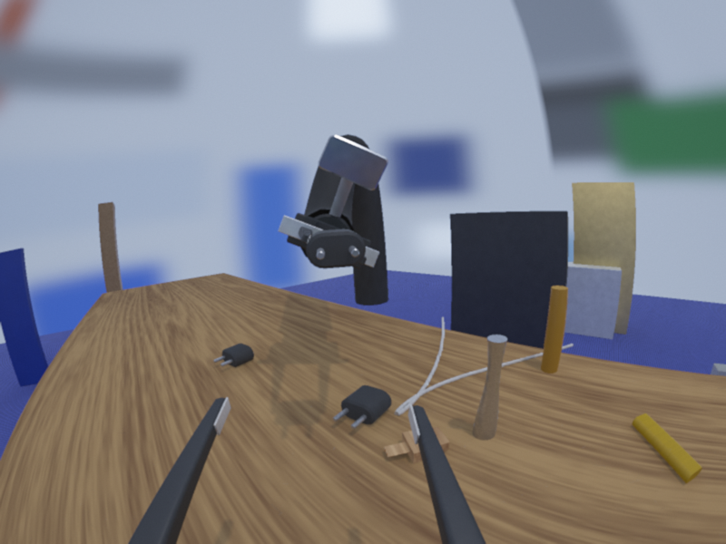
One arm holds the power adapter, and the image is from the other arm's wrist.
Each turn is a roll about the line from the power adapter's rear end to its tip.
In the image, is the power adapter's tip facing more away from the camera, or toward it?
Toward
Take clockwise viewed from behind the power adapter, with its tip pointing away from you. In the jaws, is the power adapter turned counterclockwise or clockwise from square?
Clockwise
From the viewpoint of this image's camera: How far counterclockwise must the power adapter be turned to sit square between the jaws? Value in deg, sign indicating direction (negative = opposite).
-25
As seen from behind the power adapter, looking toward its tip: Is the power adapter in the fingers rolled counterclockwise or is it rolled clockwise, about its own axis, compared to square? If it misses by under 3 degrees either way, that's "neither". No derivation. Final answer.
Clockwise
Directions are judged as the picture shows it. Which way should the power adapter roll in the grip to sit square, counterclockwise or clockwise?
Clockwise
